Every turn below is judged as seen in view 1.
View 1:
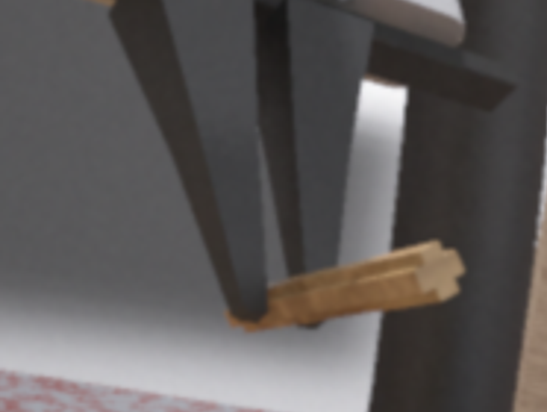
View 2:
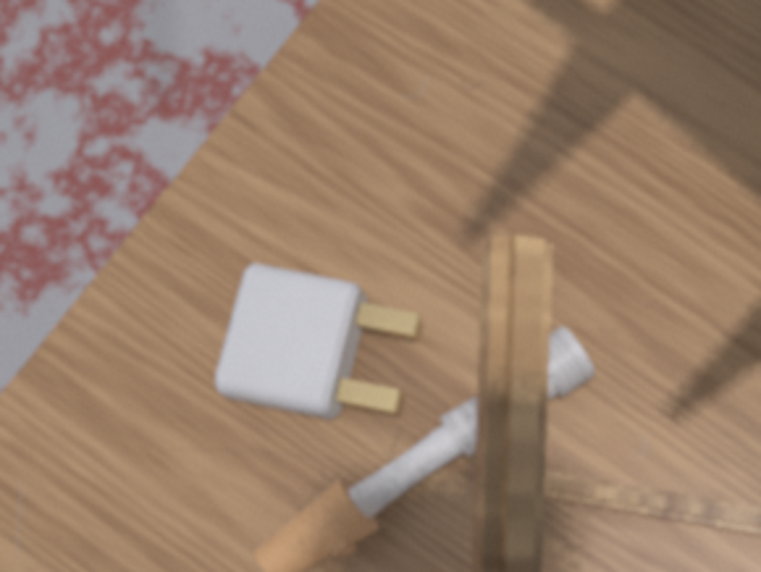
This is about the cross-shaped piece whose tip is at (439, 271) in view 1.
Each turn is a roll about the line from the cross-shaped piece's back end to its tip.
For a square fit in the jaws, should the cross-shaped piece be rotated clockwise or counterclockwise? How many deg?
Clockwise, 31°
